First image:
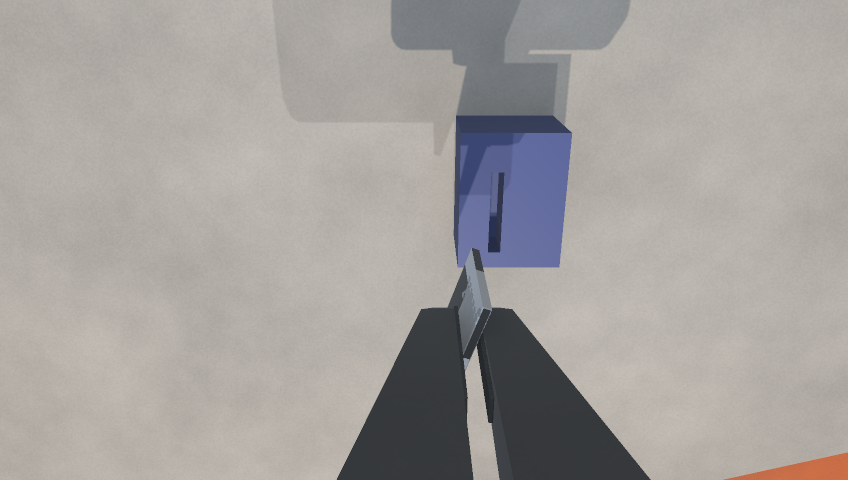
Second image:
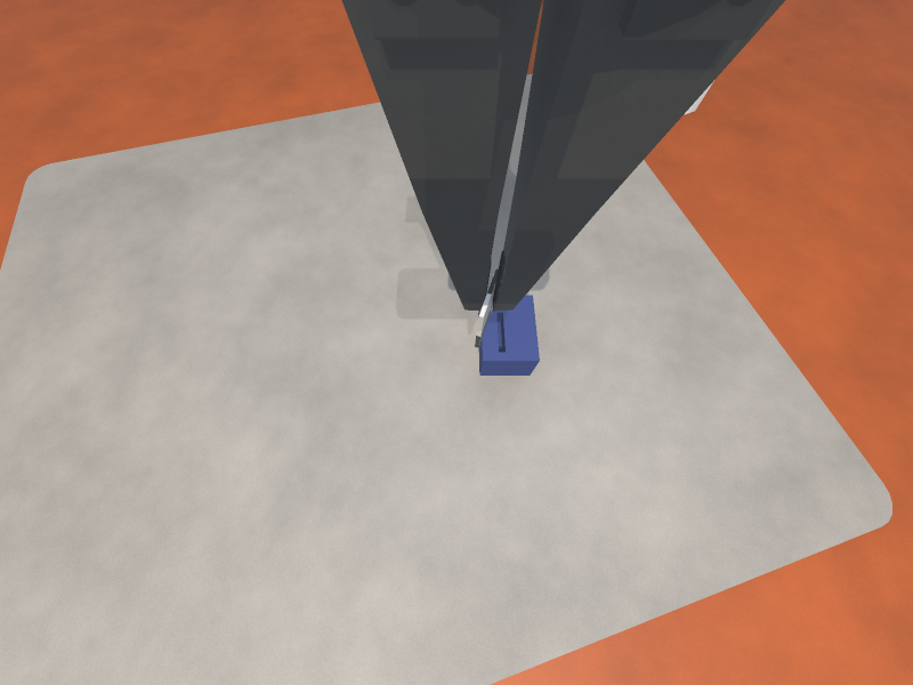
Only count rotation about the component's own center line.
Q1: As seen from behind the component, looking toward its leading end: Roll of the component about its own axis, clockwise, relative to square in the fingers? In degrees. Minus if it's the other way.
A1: 19

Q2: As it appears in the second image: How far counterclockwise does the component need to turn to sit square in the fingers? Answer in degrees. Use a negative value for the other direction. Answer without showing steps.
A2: 19
